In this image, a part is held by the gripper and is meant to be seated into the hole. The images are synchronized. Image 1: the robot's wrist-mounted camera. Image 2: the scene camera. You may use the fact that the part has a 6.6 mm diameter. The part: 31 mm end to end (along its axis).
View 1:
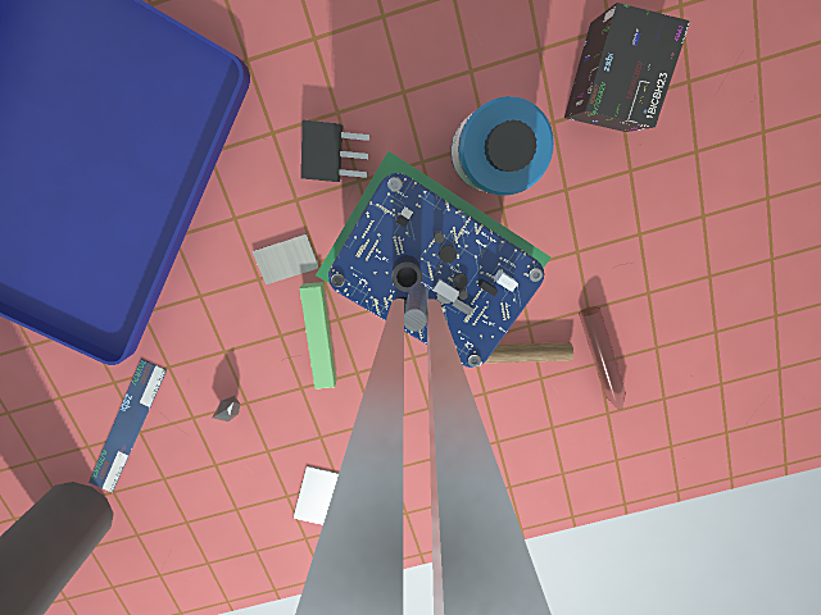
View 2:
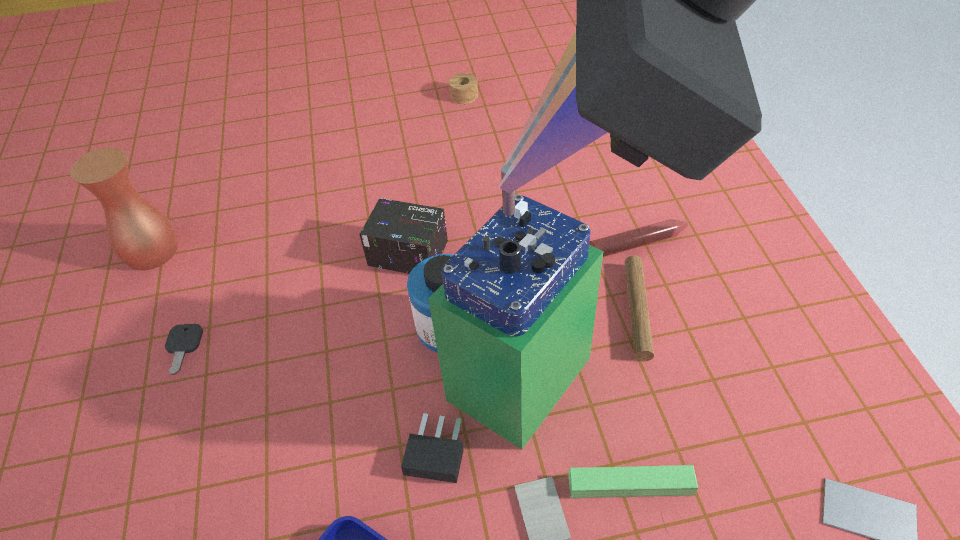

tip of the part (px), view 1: (418, 292)
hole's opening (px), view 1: (407, 277)
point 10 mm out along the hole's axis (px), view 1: (407, 283)
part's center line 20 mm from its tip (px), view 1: (416, 308)
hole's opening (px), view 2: (509, 247)
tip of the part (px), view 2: (509, 211)
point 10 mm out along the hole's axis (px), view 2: (509, 235)
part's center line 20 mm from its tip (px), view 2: (508, 184)
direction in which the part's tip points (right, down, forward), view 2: [0.06, 0.60, 0.80]
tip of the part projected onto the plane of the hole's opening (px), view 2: (509, 242)
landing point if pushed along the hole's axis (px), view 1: (416, 276)
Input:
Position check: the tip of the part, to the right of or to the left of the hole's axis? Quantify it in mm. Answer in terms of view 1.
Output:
3.7 mm right
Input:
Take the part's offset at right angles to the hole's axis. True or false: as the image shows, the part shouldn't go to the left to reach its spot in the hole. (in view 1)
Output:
False
